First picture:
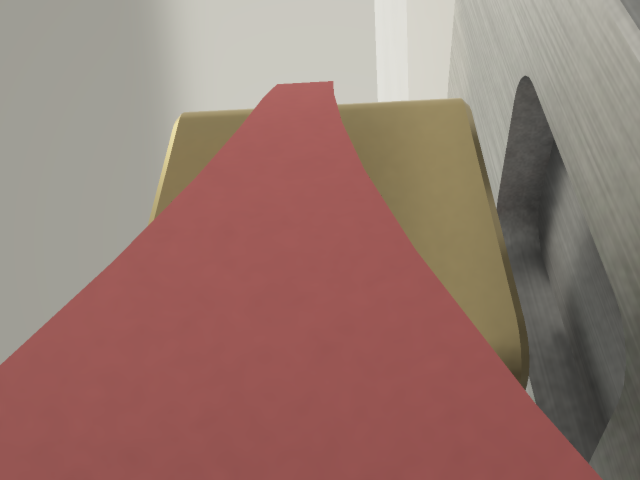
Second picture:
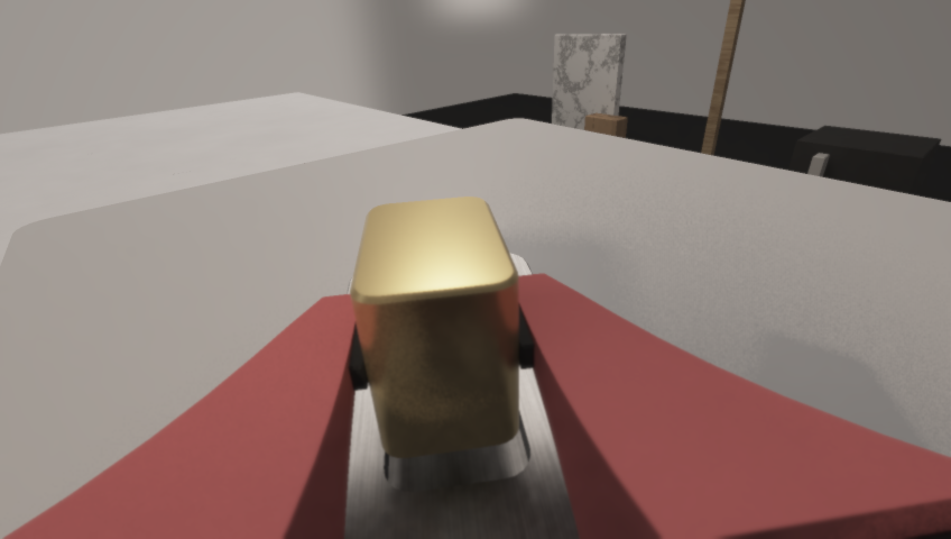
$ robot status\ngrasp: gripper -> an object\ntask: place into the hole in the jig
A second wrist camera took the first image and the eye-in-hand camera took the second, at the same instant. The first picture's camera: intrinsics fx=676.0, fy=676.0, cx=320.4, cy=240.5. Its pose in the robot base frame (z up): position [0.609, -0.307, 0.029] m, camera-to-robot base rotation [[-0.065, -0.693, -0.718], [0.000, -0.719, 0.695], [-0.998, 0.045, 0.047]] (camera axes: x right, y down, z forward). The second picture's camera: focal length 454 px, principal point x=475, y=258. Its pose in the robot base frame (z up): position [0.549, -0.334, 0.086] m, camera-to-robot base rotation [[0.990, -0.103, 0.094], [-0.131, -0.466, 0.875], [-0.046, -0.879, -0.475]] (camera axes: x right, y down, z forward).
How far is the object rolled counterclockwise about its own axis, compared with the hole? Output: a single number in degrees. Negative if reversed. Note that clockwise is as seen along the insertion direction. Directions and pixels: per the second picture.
0
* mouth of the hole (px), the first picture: x=541, y=272
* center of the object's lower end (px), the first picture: x=481, y=279
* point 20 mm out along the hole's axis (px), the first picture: x=363, y=279
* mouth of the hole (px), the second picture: x=451, y=400
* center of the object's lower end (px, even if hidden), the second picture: x=445, y=379
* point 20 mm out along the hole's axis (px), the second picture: x=444, y=330
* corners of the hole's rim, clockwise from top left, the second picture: x=390, y=348, x=498, y=335, x=537, y=473, x=382, y=496
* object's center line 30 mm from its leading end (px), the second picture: x=433, y=260
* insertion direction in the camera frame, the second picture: [0.05, 0.88, 0.47]
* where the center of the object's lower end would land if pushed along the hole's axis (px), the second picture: x=447, y=401
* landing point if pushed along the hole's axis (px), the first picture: x=540, y=277

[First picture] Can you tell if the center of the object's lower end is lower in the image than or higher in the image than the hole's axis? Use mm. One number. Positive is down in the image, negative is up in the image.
0.5

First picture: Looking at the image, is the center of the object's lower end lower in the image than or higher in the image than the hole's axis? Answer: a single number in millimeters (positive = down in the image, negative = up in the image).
0.5
